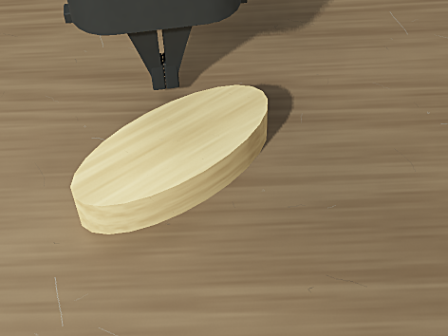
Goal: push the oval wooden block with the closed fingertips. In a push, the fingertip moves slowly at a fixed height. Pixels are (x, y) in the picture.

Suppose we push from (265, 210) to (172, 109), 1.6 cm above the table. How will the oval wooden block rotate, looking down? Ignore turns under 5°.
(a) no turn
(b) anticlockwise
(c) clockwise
b
